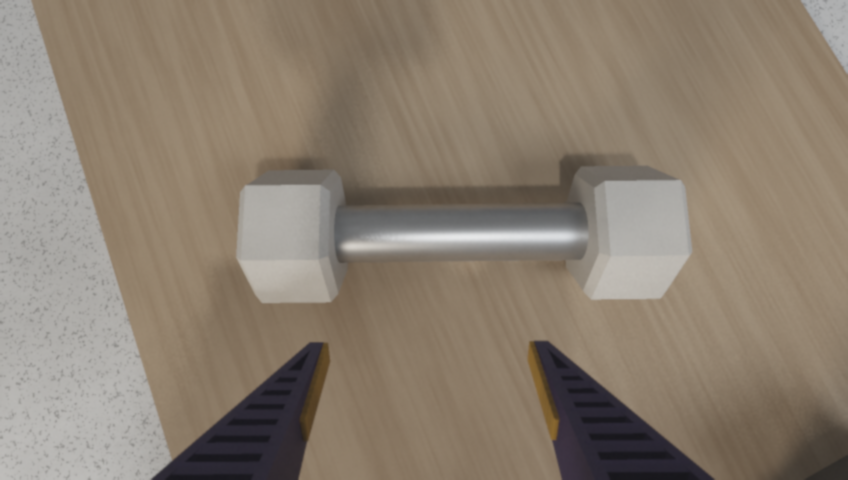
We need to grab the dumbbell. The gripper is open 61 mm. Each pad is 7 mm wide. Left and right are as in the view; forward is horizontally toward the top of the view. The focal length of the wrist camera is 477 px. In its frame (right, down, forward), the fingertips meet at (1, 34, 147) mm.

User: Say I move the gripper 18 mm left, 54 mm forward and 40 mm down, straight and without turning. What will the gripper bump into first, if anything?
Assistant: The dumbbell

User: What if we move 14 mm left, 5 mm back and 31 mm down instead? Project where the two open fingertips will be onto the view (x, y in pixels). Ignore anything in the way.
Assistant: (309, 359) and (474, 358)

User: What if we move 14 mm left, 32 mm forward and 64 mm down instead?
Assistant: (329, 271) and (464, 270)

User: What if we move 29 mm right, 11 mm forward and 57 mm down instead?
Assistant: (425, 318) and (568, 317)

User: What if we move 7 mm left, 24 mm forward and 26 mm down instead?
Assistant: (328, 281) and (492, 280)

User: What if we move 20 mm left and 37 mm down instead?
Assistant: (297, 345) and (456, 344)

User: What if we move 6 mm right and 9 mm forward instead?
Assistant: (351, 320) and (547, 318)

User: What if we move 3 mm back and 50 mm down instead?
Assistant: (354, 352) and (502, 351)
